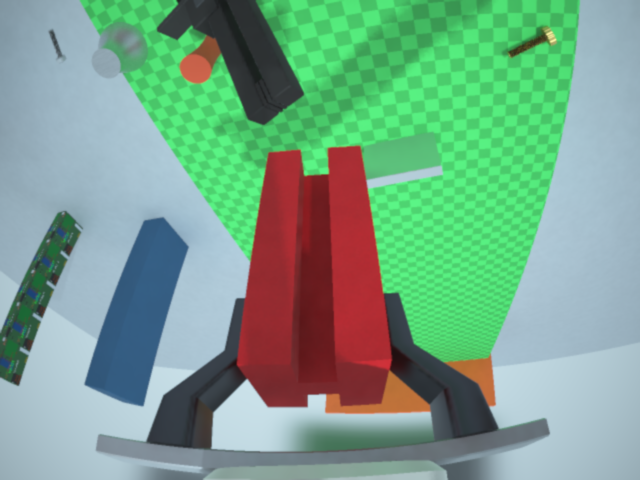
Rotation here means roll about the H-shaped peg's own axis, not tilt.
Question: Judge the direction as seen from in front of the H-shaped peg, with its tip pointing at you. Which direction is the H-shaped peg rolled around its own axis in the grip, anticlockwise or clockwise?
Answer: clockwise
